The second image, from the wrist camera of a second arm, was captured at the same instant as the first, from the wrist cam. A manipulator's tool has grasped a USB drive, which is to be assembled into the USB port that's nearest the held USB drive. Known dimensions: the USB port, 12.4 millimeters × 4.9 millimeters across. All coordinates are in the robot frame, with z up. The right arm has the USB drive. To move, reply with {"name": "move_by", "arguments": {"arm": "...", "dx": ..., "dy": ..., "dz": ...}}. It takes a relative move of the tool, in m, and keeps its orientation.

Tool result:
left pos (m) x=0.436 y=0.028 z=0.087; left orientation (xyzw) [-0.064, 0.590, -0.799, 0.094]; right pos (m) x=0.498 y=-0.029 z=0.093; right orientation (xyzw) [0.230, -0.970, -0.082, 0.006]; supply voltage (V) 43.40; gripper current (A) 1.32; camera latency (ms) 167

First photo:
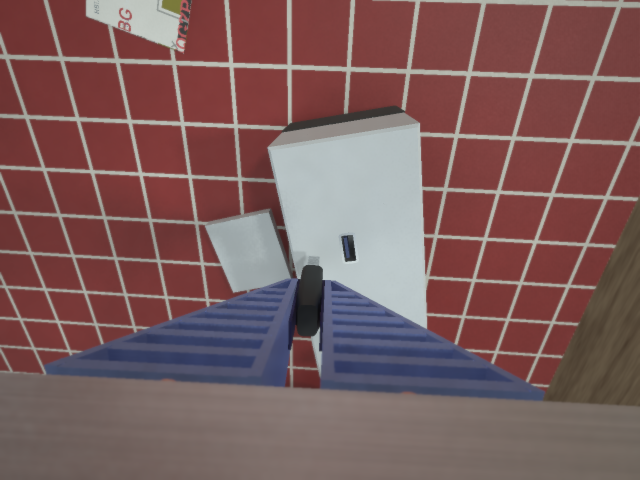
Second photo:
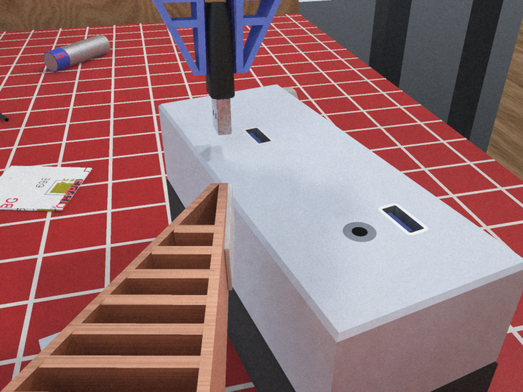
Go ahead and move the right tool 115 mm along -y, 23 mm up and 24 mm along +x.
{"name": "move_by", "arguments": {"arm": "right", "dx": 0.024, "dy": -0.115, "dz": 0.023}}
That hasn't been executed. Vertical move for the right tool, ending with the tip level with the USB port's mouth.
{"name": "move_by", "arguments": {"arm": "right", "dx": 0.000, "dy": 0.000, "dz": -0.007}}
